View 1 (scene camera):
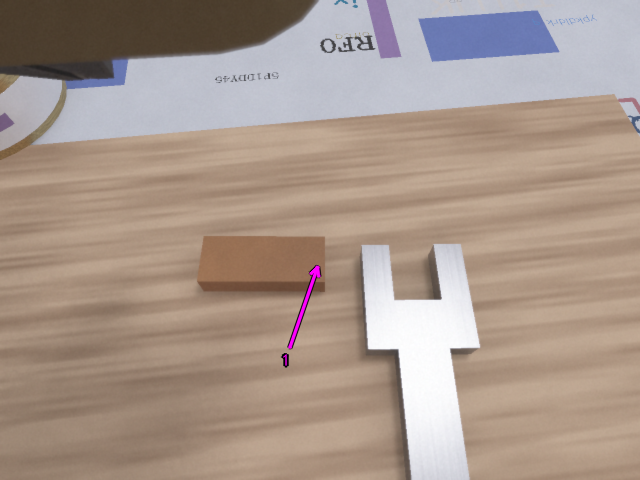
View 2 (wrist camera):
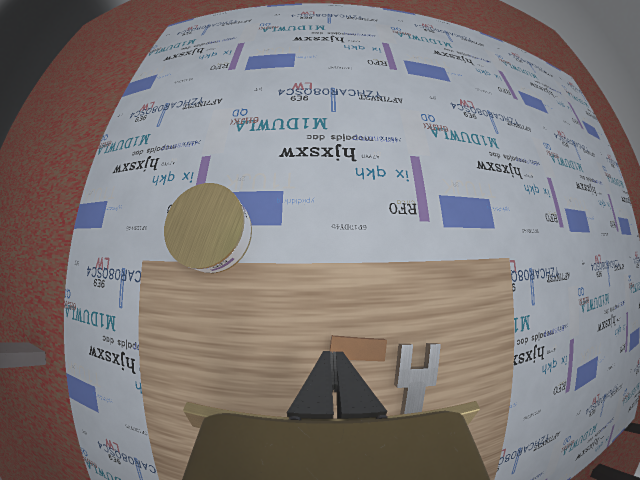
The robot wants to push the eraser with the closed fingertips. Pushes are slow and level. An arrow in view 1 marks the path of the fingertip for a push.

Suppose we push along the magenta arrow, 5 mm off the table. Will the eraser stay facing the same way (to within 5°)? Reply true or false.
false
